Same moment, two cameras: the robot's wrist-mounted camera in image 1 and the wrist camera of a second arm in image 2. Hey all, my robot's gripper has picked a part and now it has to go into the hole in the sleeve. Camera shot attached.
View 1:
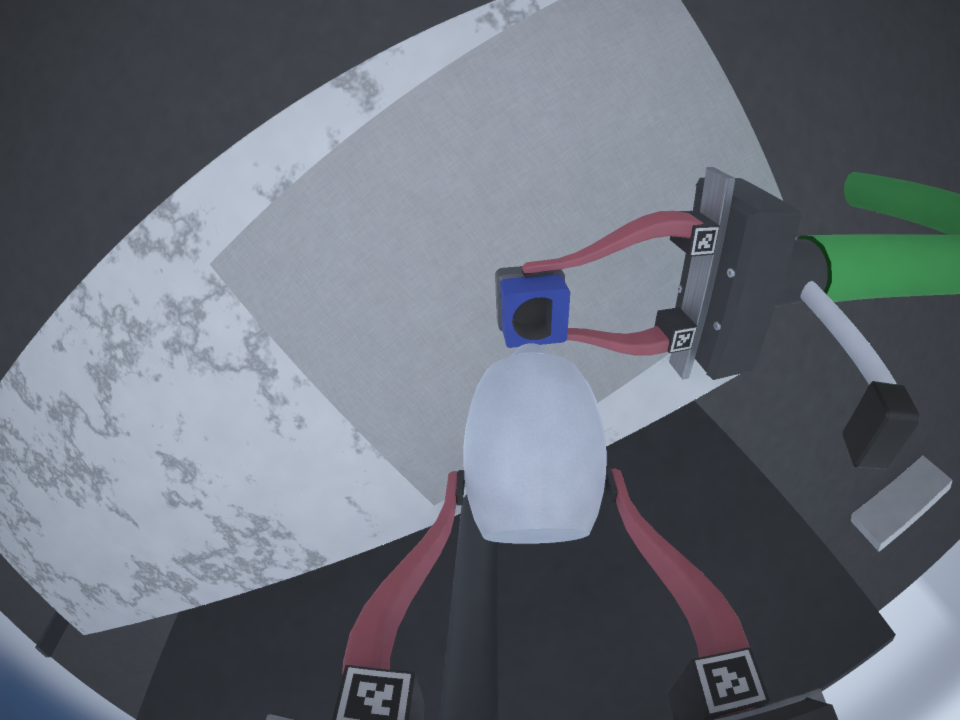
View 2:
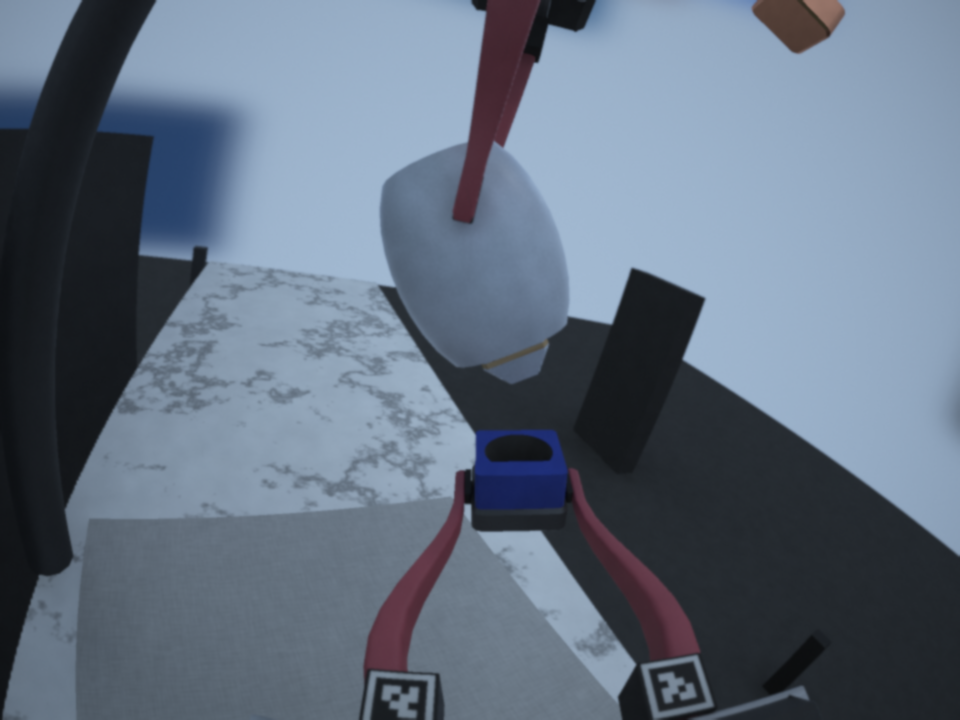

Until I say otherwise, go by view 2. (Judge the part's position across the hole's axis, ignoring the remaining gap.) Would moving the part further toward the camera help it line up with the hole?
Yes
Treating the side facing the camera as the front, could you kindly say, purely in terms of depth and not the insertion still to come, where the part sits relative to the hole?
Behind it
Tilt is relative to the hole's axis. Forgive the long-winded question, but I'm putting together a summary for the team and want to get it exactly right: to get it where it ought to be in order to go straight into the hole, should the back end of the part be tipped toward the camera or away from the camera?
Toward
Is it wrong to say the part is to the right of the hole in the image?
No
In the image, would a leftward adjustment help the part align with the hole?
Yes
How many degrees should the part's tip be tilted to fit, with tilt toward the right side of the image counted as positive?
-23°
